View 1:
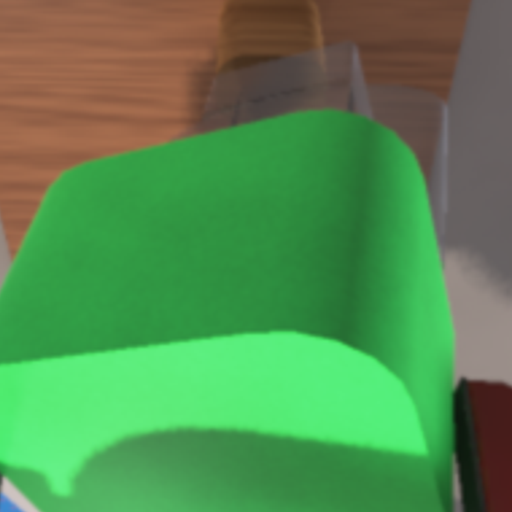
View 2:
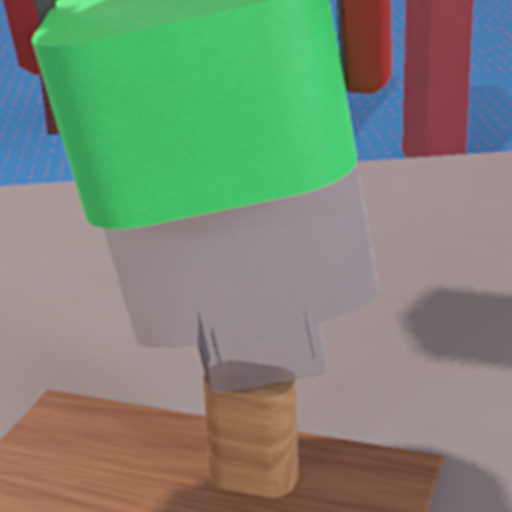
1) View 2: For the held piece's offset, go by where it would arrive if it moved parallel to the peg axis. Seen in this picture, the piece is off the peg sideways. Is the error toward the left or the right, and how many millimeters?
Toward the right, 3.9 mm

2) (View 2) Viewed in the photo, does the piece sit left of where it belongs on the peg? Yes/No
No

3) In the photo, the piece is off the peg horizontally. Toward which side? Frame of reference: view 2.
The right side

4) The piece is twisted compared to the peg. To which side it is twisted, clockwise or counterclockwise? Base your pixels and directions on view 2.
Counterclockwise

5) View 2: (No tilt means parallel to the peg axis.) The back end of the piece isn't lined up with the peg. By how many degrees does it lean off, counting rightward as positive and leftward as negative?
-10°

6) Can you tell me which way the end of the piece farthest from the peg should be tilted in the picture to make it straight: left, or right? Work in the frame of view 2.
Right

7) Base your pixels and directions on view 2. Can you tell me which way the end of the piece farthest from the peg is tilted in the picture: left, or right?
Left

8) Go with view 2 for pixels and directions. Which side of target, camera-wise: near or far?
Near.

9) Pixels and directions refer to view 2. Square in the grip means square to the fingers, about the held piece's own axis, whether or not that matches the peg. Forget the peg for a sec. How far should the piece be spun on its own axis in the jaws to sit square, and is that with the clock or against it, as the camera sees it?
21 degrees with the clock
